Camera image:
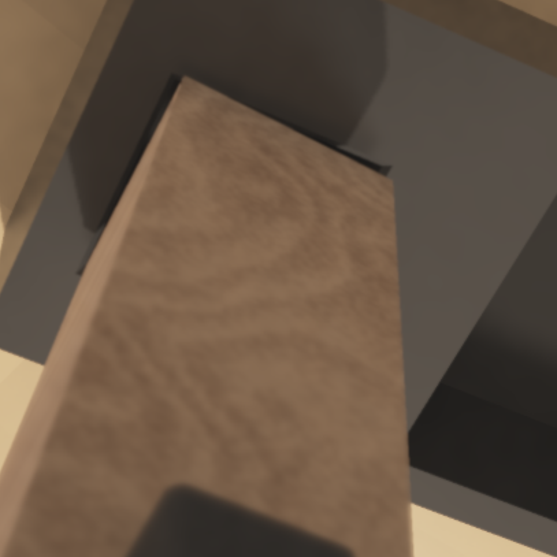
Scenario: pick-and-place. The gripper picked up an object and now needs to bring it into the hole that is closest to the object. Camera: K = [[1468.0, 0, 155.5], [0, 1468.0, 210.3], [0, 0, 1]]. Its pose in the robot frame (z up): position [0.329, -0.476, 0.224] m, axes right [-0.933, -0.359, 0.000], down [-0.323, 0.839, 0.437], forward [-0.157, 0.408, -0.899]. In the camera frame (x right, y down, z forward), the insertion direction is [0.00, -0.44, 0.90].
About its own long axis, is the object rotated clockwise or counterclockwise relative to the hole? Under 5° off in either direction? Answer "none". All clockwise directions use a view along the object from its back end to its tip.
none
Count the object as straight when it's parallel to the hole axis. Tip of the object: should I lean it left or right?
Left.
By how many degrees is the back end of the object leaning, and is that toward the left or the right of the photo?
7°, toward the left.
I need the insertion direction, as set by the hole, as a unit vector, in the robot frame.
[0.00, 0.00, -1.00]
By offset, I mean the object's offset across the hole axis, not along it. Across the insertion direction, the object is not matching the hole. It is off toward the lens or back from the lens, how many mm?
Toward the lens, 2 mm.
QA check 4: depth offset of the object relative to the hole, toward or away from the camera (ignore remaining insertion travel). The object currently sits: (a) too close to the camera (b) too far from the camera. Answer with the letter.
a
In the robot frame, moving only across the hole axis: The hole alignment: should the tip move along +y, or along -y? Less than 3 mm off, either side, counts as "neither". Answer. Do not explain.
neither
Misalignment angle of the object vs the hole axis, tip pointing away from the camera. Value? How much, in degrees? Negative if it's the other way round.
5
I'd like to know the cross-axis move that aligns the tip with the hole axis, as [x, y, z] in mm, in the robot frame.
[-0.1, 2.0, 0.0]
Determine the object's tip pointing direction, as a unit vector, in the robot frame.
[-0.14, 0.01, -0.99]
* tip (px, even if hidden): (236, 219)
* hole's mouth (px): (231, 220)
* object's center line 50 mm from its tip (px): (201, 391)
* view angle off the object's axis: 23°
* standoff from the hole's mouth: 4 mm
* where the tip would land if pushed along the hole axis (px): (235, 208)
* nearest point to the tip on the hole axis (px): (232, 231)
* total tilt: 8°
